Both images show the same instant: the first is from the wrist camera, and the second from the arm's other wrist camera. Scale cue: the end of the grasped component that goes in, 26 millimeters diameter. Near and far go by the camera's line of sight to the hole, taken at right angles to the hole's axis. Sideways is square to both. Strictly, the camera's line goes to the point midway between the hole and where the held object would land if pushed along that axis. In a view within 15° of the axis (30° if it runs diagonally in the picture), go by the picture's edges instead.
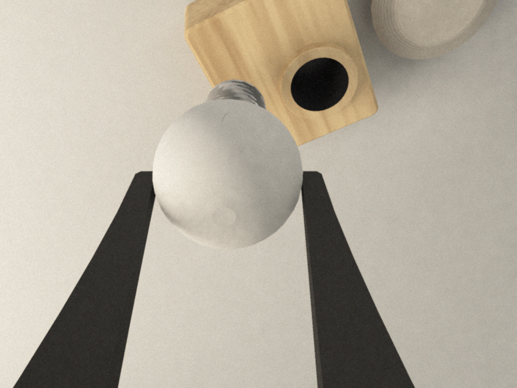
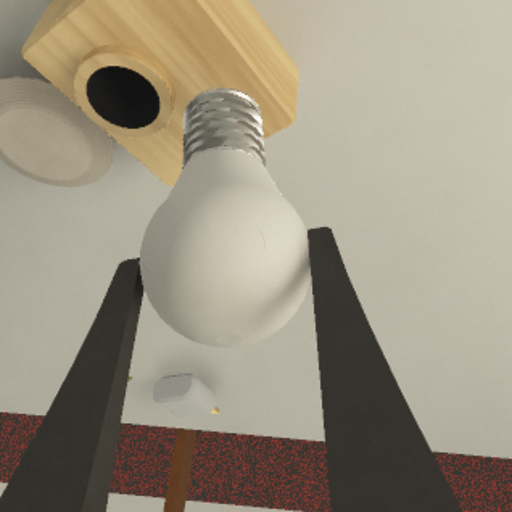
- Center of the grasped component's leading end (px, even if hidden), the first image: [235, 107]
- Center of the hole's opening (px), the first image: [319, 85]
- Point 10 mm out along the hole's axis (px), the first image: [324, 96]
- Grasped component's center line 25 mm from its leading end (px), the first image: [232, 133]
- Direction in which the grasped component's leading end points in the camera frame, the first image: [0.00, -0.54, 0.84]
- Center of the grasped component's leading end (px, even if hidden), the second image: [222, 116]
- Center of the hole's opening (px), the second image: [123, 99]
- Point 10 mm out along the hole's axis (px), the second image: [116, 116]
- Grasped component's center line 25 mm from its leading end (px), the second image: [224, 176]
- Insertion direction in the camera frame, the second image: [0.09, -0.80, 0.59]
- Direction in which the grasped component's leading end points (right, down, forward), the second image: [-0.05, -0.86, 0.50]
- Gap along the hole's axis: 16.8 mm
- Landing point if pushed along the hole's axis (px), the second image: [229, 85]
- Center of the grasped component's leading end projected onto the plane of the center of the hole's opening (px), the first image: [232, 88]

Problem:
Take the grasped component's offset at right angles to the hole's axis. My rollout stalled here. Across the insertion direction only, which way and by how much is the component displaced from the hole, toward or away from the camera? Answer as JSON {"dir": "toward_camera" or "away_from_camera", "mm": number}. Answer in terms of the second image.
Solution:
{"dir": "toward_camera", "mm": 20.9}

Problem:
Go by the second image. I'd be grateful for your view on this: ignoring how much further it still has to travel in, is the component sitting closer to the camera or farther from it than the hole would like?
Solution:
closer

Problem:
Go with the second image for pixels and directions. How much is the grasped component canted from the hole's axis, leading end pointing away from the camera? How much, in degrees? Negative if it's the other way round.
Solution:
-3

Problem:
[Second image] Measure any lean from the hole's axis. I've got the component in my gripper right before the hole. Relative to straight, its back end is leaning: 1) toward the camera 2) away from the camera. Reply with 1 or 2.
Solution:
2
